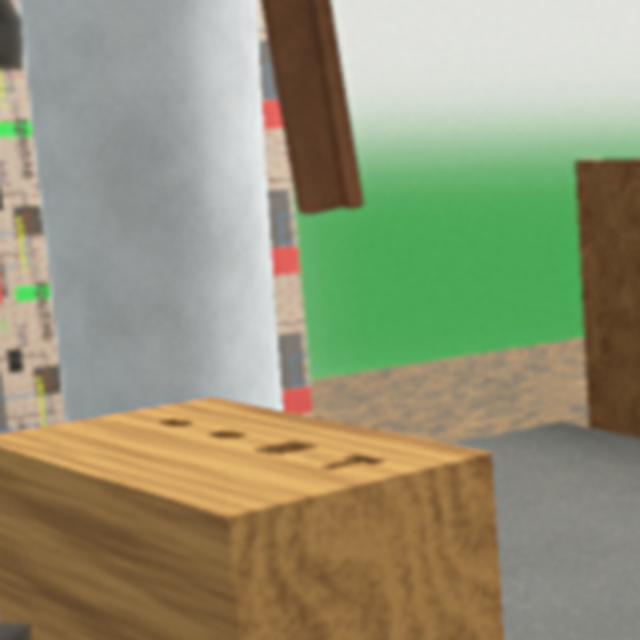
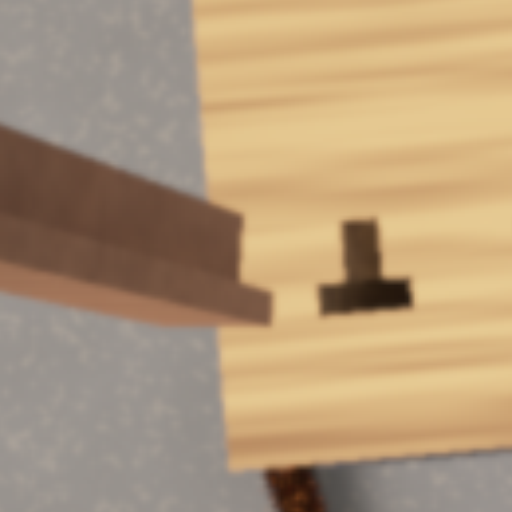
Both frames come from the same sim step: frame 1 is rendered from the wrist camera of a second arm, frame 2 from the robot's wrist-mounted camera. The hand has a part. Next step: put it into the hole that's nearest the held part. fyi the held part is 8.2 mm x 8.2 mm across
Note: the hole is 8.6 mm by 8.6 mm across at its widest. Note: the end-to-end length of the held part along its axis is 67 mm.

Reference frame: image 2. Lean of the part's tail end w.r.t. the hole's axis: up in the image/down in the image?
up
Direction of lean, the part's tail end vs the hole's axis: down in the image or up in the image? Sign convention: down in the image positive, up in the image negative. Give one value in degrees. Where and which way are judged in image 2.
-7
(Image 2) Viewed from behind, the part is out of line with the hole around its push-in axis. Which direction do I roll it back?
Counterclockwise
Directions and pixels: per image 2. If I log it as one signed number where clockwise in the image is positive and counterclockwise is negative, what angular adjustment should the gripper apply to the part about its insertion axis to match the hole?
-5°
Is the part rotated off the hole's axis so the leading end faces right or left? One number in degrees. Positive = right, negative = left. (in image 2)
4
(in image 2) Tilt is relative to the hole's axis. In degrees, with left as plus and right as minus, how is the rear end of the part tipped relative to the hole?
+4°
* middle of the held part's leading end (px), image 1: (327, 210)
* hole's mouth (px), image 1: (348, 462)
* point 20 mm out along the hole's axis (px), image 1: (337, 335)
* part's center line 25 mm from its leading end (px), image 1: (298, 39)
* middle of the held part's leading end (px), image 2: (222, 271)
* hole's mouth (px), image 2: (362, 265)
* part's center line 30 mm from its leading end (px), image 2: (24, 212)
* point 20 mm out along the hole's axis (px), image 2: (298, 268)
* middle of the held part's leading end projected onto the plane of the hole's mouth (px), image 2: (362, 266)
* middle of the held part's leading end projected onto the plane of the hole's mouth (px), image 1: (348, 462)
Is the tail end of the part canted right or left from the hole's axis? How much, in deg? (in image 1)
left, 5 degrees
